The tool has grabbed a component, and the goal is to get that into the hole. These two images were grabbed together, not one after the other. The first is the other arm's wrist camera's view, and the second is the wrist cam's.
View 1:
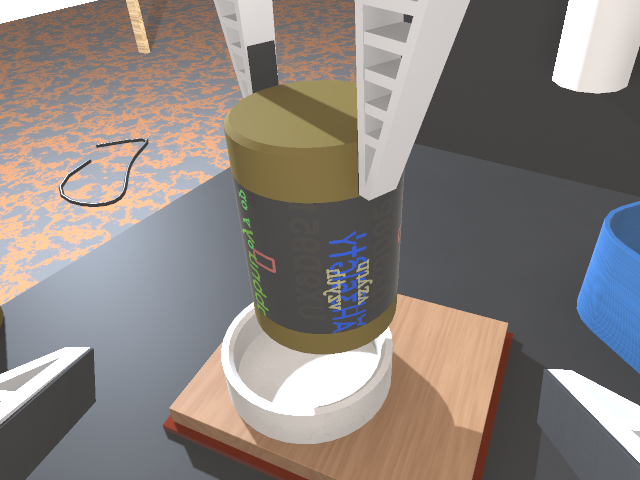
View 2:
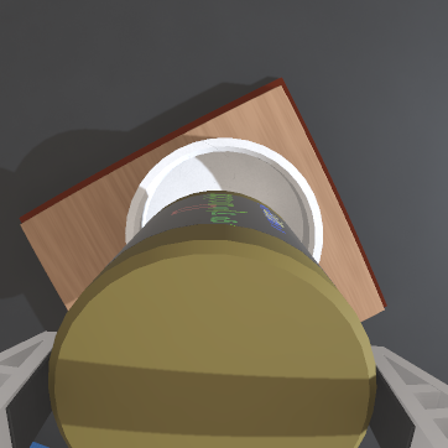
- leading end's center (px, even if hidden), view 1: (325, 303)
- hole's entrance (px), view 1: (306, 341)
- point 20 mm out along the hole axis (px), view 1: (304, 311)
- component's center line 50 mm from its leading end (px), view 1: (320, 211)
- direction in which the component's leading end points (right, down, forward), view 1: [0.05, 0.81, 0.59]
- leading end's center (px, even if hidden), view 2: (217, 277)
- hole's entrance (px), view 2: (224, 238)
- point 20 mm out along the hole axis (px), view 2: (224, 249)
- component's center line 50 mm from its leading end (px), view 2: (214, 327)
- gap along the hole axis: 21 mm
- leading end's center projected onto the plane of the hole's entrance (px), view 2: (217, 263)
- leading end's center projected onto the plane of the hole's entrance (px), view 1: (327, 334)
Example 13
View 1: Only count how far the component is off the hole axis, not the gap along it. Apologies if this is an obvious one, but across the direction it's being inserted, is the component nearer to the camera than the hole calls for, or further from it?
further
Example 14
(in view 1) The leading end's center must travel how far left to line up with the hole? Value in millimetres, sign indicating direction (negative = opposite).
10
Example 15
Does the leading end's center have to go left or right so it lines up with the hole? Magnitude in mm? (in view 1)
left, 10 mm
